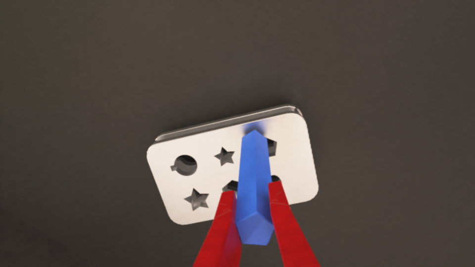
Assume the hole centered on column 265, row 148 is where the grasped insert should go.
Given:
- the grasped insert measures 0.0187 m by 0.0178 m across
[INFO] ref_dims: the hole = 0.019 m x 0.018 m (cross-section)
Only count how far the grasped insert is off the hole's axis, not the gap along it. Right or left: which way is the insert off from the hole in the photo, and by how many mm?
Left, 9 mm
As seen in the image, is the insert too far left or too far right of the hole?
Too far left
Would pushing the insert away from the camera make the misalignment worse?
No
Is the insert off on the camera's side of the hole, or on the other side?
the camera's side
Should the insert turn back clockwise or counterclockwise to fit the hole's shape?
counterclockwise
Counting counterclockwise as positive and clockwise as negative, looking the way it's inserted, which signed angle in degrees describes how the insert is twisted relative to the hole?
-17°
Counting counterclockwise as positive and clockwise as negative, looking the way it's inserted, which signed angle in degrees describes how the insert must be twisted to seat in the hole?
17°
